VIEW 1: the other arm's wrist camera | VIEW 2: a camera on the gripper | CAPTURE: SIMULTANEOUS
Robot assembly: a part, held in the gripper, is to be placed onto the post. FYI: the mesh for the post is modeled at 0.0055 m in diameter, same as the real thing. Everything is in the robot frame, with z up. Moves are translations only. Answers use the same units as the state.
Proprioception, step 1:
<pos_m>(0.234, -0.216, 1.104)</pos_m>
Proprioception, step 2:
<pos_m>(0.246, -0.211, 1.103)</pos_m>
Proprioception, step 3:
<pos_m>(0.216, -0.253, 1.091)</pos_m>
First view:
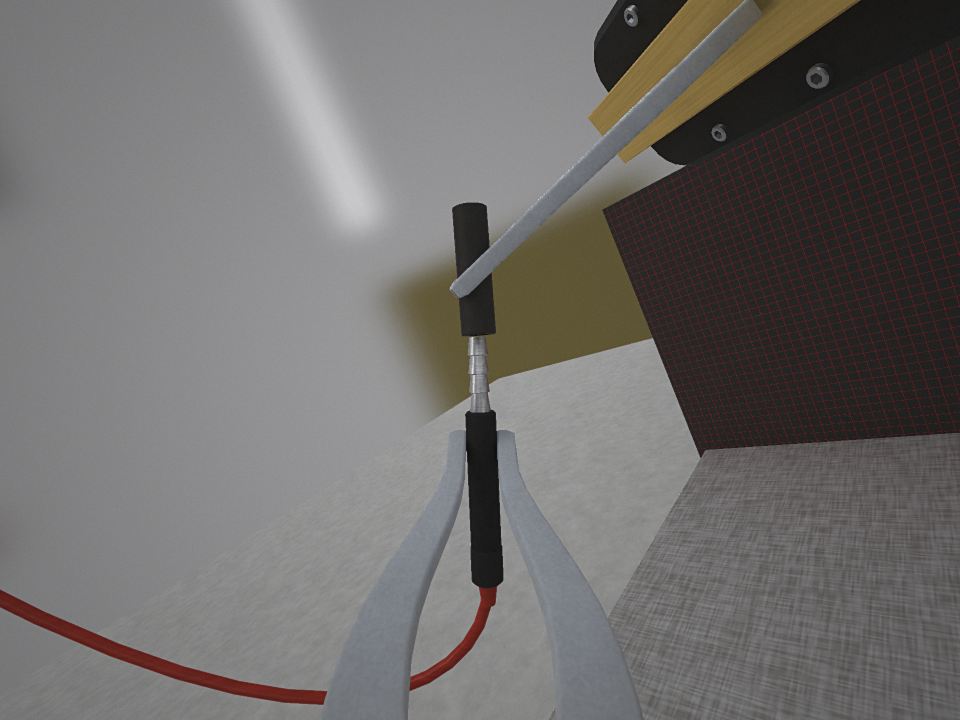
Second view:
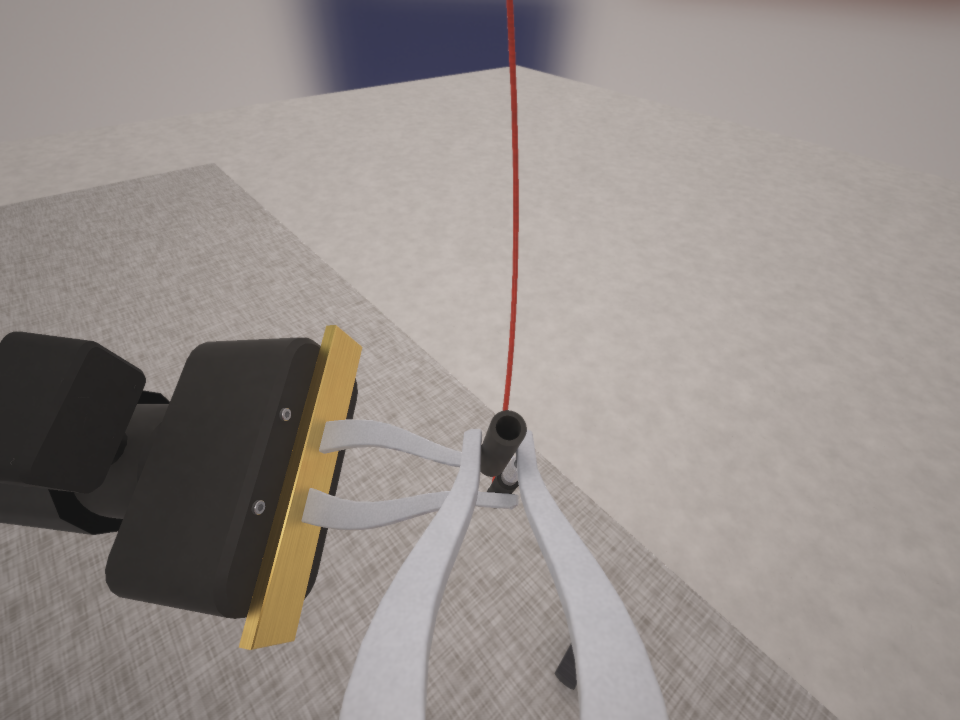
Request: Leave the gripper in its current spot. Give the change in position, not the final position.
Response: (0.000, 0.000, 0.000)
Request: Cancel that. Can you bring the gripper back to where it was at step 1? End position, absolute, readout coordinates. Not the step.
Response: (0.234, -0.216, 1.104)
